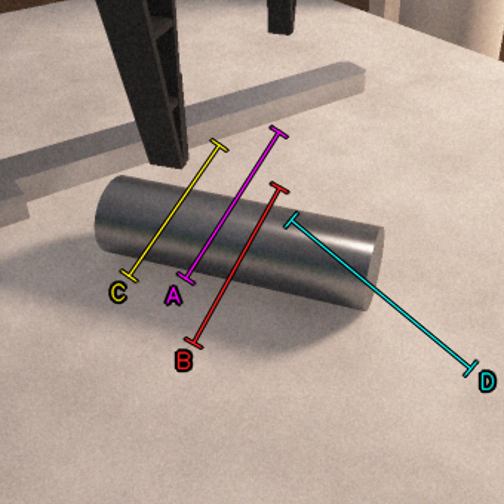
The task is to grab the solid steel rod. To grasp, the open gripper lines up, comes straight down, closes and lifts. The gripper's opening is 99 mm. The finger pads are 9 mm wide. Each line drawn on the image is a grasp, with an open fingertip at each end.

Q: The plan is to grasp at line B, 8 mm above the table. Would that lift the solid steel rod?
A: Yes.
